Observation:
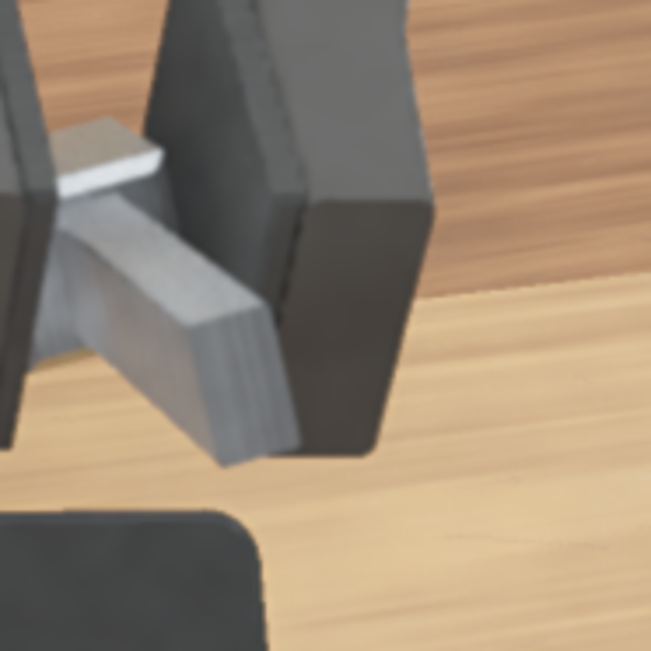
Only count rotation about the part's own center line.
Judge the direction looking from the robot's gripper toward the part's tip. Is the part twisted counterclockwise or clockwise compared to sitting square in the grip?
clockwise
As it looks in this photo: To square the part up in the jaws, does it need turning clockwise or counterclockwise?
clockwise
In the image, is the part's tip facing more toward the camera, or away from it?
toward
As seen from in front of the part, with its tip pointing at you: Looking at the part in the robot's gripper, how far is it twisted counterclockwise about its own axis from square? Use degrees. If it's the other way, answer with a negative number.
+16
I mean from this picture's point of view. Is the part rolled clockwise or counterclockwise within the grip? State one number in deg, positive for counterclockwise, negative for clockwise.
+16
